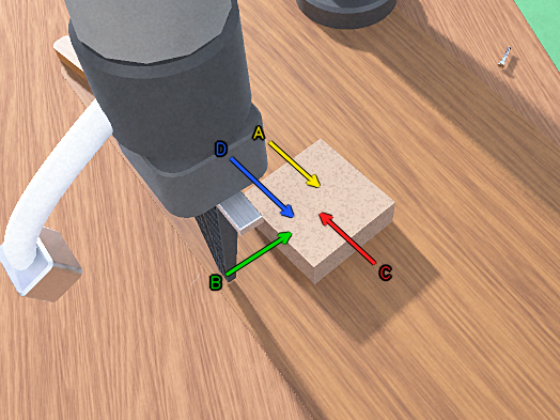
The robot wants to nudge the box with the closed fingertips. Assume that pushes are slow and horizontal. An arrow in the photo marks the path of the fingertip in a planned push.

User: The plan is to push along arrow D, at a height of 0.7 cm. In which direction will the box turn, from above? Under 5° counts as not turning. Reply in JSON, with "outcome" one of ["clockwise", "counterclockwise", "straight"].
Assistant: {"outcome": "counterclockwise"}
